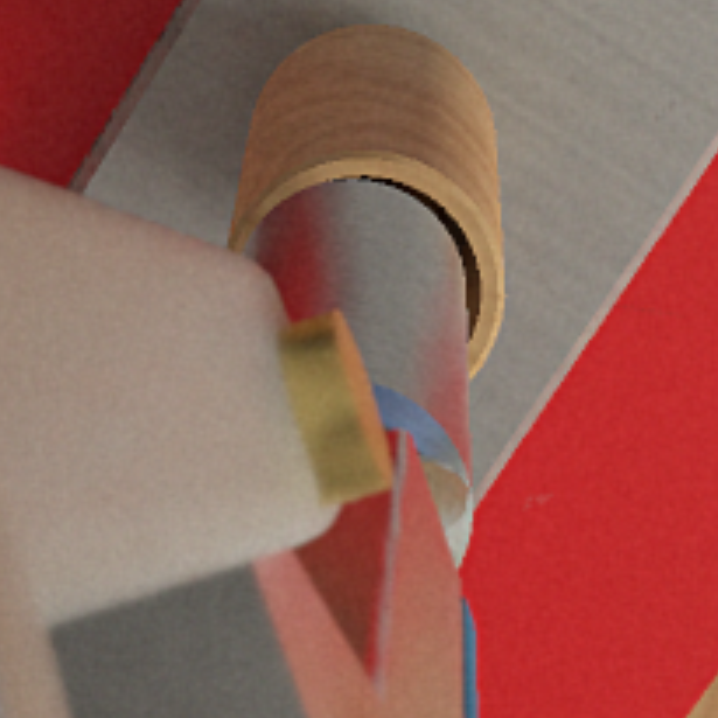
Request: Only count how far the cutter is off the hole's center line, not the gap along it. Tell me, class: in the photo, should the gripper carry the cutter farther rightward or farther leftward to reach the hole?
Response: It should carry it farther rightward.

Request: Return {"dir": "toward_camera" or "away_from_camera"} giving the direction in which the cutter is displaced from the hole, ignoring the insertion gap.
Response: {"dir": "toward_camera"}

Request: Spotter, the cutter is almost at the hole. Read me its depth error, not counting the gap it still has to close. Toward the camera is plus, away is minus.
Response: +2 mm
